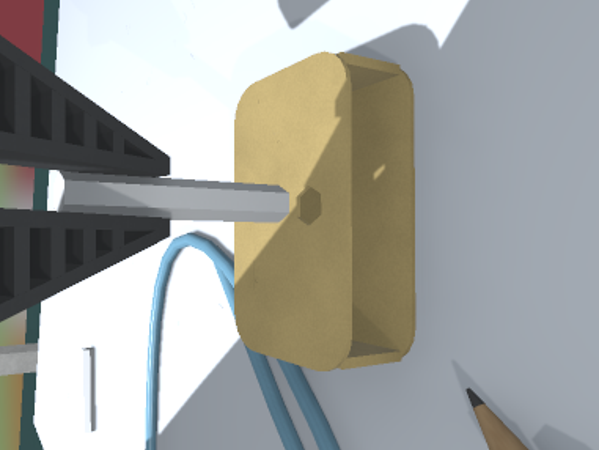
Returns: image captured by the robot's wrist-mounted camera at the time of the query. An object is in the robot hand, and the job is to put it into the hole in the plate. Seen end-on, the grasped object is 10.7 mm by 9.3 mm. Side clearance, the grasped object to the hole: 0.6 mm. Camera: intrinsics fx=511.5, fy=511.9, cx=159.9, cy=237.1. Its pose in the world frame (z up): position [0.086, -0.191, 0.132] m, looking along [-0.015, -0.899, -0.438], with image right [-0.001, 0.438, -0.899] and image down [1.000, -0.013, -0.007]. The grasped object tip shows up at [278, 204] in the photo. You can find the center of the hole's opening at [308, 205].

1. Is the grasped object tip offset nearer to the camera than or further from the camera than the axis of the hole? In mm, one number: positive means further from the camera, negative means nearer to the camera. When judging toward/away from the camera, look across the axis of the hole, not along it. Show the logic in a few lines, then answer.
Leading end at [278, 204], hole at [308, 205]
Gap along the axis ≈ 10.9 mm
Pushed straight in, it lands at [308, 205]
Its miss has a component of 0.2 px further from the camera
Scale that way ≈ 2.36 px/mm
Offset = 0.2 / 2.36 = 0.1 mm
So: 0.1
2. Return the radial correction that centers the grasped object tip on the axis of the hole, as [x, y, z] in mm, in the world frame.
[0.1, 0.1, 0.0]
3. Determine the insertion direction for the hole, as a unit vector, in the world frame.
[0.00, 0.00, -1.00]
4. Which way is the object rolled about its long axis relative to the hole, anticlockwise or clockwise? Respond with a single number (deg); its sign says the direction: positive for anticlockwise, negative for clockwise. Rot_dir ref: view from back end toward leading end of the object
0
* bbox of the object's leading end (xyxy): [268, 186, 289, 221]
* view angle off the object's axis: 51°
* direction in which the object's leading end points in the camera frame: [0.90, 0.01, 0.44]
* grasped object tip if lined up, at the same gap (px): [278, 204]
